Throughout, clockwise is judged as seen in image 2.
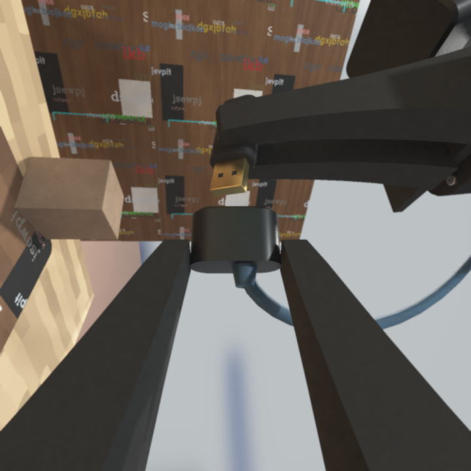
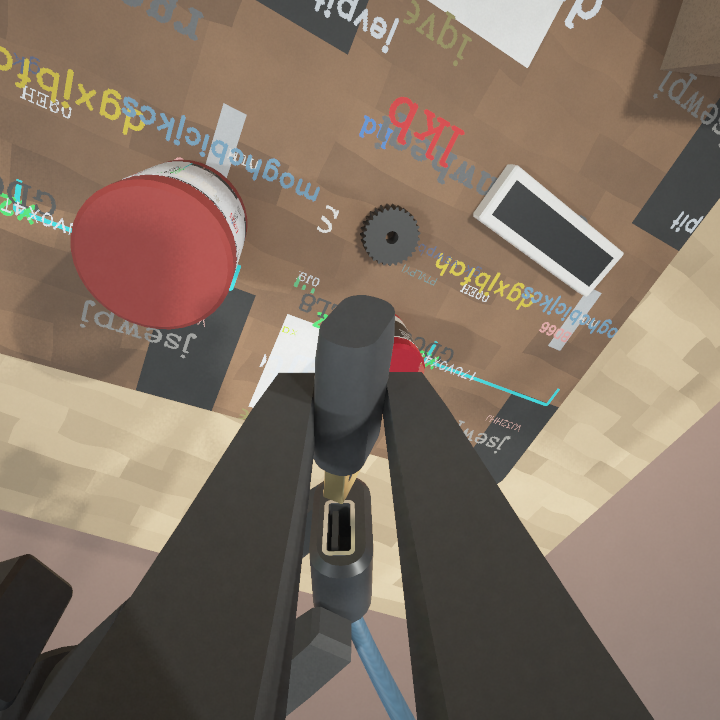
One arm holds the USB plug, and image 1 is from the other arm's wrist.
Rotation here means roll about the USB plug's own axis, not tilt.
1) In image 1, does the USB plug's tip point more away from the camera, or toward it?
toward

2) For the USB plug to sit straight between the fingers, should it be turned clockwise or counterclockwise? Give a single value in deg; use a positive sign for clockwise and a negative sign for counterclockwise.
-24
